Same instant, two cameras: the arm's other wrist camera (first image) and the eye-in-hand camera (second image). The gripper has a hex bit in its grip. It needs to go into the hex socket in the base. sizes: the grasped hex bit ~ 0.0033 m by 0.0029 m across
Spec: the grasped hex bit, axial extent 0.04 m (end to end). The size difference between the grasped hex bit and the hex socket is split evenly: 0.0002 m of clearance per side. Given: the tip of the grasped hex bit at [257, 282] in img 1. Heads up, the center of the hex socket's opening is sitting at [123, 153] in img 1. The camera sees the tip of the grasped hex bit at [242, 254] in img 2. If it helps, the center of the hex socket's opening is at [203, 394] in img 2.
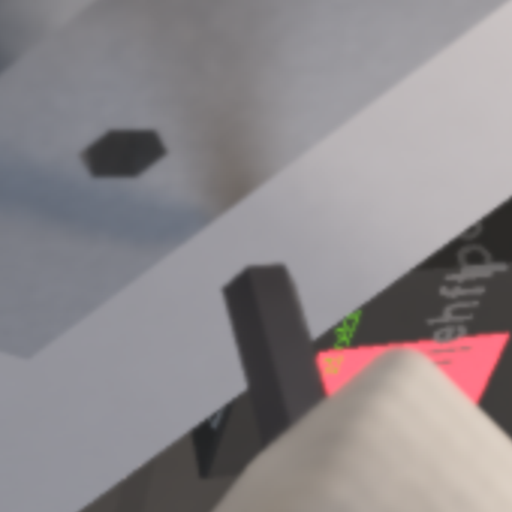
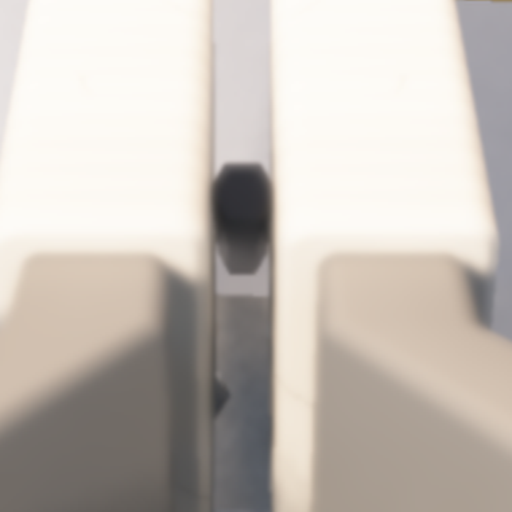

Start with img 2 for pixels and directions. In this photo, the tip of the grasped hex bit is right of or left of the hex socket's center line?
right

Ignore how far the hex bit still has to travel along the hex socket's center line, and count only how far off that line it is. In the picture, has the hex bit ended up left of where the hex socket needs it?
No

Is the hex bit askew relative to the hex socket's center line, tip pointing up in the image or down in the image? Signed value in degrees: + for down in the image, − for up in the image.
-1

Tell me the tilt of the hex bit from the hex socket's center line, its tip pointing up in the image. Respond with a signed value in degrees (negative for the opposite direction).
1

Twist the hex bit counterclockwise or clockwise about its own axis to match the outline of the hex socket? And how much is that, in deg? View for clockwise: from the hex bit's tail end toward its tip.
clockwise, 2 deg

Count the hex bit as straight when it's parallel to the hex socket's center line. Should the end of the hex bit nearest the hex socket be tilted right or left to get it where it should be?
left

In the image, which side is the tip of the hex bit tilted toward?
Right

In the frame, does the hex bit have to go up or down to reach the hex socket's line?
It has to go down in the frame.

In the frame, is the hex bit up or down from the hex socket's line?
It's up from the line in the frame.
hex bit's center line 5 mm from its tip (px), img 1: [281, 368]
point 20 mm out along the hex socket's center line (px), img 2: [220, 384]
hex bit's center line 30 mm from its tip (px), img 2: [242, 212]
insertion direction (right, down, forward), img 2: [-0.07, 0.19, 0.98]
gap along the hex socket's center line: 2.3 mm
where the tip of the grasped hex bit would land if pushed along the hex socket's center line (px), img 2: [240, 257]
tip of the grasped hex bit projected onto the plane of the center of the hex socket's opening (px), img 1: [248, 242]
